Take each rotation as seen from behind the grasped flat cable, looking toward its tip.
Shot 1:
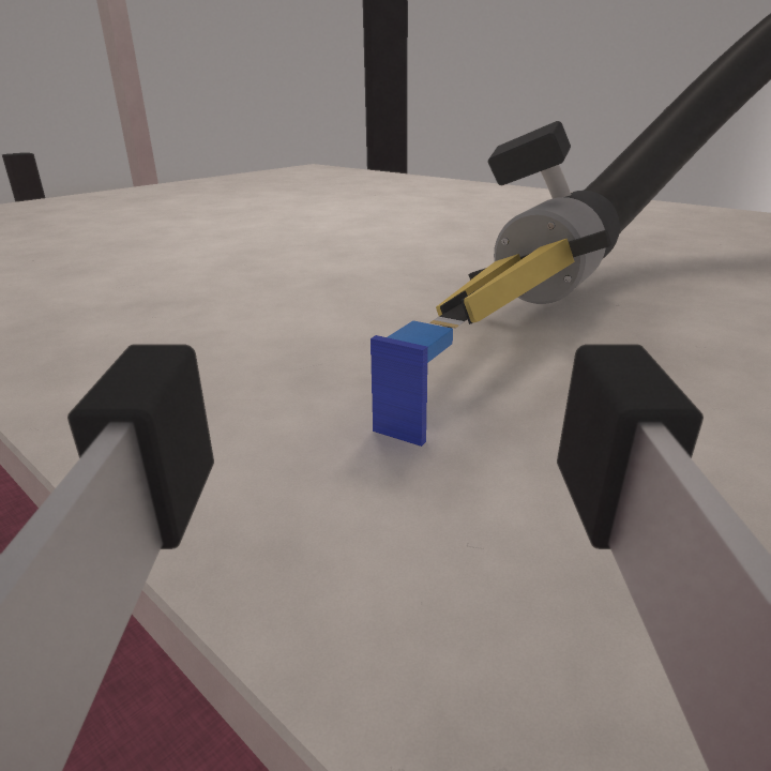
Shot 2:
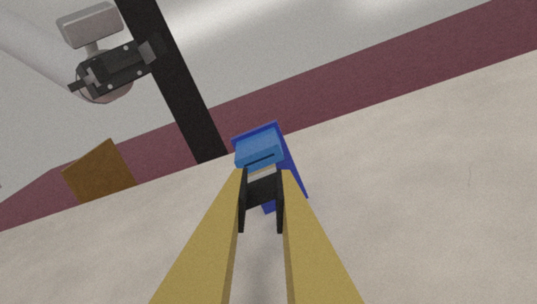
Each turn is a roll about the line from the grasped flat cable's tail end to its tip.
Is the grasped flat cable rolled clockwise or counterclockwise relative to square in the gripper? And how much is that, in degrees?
Counterclockwise, 24°
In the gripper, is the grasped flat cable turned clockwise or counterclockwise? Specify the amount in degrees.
Counterclockwise, 24°
